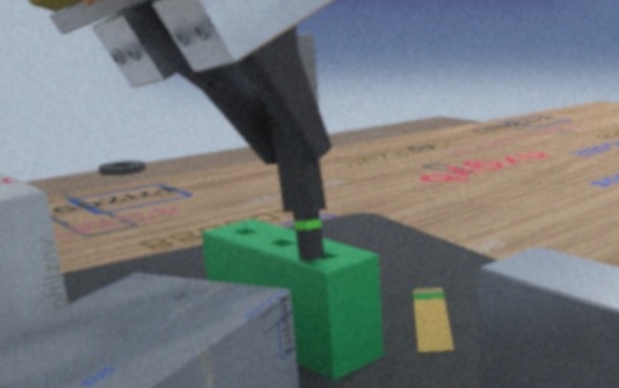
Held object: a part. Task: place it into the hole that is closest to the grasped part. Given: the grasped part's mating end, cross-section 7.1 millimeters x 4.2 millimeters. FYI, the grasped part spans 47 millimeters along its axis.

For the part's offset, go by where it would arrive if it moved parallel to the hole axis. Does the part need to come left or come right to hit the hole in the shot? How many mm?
Right, 3.4 mm
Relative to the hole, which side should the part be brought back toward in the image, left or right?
Right
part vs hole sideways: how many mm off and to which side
3.4 mm, left
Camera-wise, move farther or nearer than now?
Farther
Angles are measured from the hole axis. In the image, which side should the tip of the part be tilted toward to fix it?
Left
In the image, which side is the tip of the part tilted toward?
Right
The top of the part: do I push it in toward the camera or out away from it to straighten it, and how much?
In toward the camera, 10.2 degrees
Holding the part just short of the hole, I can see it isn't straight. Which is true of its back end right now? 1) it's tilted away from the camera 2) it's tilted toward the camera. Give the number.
1
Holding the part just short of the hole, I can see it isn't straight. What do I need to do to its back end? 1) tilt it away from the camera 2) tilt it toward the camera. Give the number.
2
